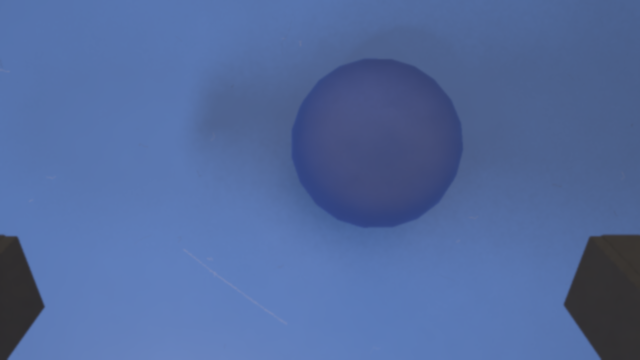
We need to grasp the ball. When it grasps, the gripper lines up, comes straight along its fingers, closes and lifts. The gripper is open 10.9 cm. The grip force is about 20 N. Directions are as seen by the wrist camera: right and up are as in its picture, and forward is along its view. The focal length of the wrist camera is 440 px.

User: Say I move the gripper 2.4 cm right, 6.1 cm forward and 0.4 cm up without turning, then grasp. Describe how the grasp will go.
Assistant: A finger catches its edge, and pushes it aside.

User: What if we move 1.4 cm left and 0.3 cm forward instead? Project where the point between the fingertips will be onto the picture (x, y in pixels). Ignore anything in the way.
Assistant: (244, 268)

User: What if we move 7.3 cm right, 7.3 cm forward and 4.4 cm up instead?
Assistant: (513, 111)

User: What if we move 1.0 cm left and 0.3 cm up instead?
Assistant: (258, 257)

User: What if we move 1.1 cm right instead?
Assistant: (362, 271)

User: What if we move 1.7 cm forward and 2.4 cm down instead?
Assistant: (310, 357)

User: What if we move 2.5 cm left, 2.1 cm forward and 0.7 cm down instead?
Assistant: (210, 281)
